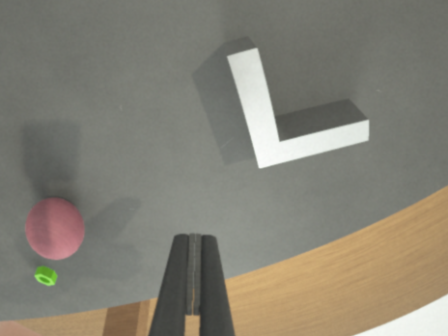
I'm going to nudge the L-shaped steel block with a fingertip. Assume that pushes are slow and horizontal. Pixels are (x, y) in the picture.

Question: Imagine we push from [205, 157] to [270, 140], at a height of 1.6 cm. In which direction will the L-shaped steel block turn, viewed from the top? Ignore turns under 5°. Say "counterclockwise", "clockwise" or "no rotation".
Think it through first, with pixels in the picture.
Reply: In the picture, it goes mostly right.
The center of mass is at [285, 114].
The push's line passes below the center of mass.
Pushing right, below the center of mass, turns it counterclockwise.
Answer: counterclockwise
